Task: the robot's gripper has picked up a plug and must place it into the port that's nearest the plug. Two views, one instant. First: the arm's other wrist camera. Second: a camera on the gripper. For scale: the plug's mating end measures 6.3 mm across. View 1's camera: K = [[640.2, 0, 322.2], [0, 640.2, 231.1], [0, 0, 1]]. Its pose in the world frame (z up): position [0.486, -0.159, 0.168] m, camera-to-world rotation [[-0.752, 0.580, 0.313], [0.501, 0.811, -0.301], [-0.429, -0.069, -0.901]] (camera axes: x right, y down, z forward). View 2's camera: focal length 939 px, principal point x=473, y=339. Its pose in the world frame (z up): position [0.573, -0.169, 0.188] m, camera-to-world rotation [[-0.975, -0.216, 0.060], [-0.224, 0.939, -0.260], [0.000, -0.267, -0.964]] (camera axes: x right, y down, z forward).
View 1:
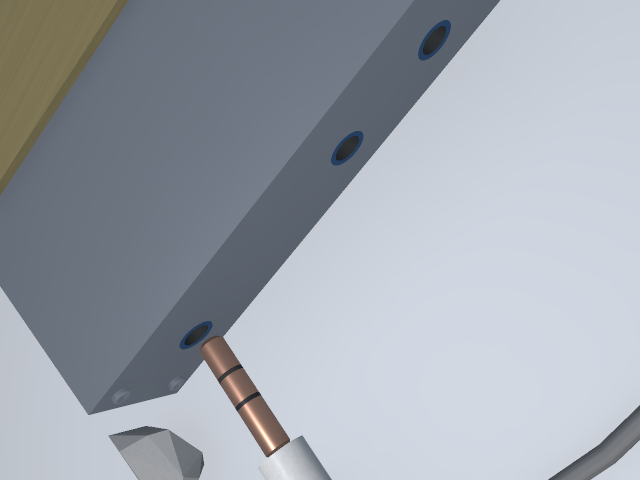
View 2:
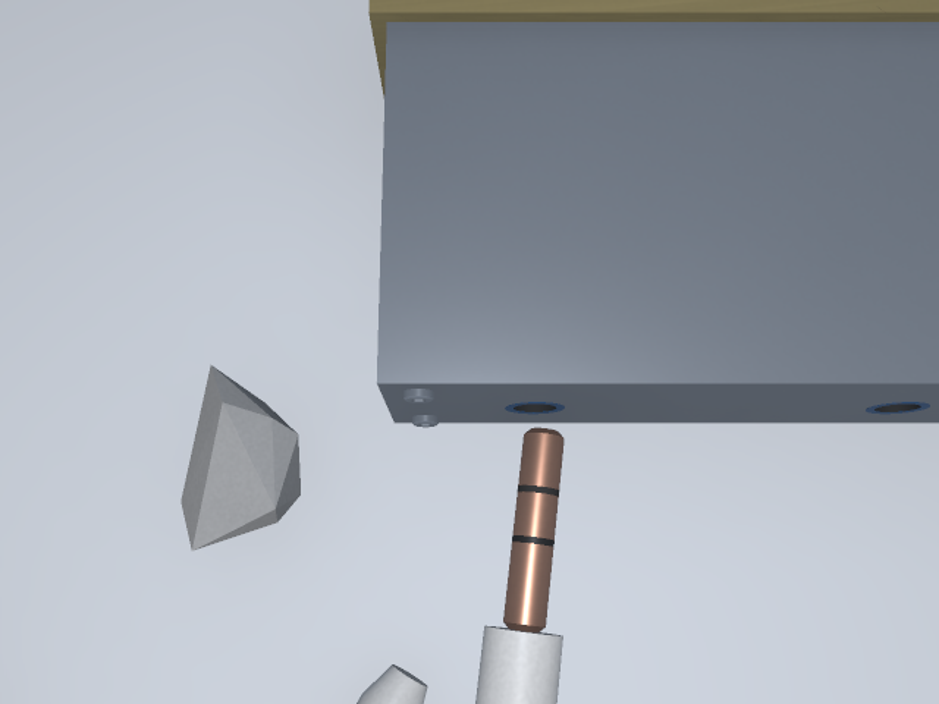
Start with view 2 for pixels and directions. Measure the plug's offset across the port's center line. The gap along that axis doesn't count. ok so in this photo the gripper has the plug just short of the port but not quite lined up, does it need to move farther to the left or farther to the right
farther to the left
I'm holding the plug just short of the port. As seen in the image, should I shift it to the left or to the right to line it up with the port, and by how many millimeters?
To the left, 1.5 mm
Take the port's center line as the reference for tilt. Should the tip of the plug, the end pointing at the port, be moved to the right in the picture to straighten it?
No
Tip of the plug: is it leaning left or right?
Right.
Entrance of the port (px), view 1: x=196, y=335
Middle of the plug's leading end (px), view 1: x=209, y=341
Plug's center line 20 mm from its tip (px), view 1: x=255, y=413
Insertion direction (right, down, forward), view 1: [-0.66, -0.66, 0.36]
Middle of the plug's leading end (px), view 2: x=544, y=430
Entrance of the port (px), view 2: x=534, y=408
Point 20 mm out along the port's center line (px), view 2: x=537, y=538
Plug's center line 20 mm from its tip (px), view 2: x=531, y=561
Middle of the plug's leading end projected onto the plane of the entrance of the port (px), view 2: x=544, y=408
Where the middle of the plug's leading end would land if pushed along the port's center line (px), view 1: x=200, y=330
